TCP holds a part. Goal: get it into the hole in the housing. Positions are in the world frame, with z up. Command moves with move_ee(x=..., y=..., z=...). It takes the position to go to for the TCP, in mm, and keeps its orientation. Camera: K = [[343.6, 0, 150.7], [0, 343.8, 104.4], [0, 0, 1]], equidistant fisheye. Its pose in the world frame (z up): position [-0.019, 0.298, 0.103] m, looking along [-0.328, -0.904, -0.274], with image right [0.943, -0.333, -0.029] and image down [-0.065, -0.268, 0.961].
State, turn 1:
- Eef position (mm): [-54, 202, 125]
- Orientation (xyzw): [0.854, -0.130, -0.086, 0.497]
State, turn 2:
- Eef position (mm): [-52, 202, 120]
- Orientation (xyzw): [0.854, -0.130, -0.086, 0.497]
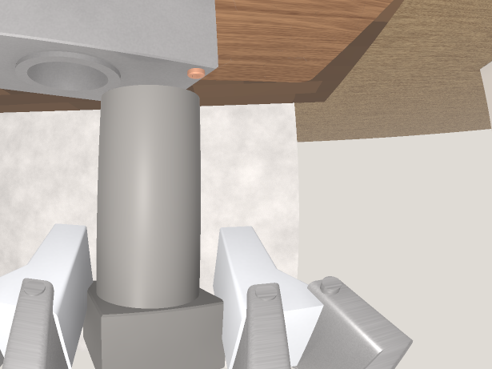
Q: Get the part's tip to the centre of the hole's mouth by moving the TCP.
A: move_ee(x=-85, y=197, z=108)
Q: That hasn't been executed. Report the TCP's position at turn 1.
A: [-54, 202, 125]
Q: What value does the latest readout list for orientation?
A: [0.854, -0.130, -0.086, 0.497]
